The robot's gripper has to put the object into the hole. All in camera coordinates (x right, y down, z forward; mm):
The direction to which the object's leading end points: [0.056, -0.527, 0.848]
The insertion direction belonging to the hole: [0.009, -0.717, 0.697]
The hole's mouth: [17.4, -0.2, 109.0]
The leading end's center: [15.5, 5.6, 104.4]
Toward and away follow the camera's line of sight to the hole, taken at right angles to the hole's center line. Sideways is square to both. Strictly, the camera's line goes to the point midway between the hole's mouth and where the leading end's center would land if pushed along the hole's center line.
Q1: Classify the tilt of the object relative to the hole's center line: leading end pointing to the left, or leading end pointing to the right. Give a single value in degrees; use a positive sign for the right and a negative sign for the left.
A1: 0
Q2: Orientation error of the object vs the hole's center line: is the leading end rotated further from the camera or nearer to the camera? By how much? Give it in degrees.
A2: 14° further
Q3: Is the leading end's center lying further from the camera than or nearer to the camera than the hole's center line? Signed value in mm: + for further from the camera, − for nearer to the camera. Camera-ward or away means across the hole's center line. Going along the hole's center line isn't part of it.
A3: 0.4
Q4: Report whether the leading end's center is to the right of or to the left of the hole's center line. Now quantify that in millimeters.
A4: 1.9 mm left
